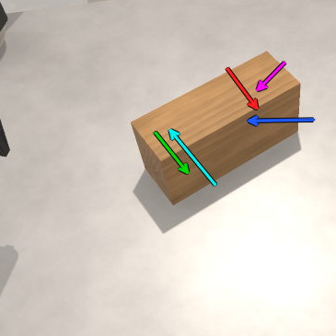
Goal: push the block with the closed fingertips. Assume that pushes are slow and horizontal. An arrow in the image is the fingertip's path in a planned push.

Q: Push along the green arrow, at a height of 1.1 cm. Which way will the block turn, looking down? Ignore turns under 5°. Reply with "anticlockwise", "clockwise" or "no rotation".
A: anticlockwise
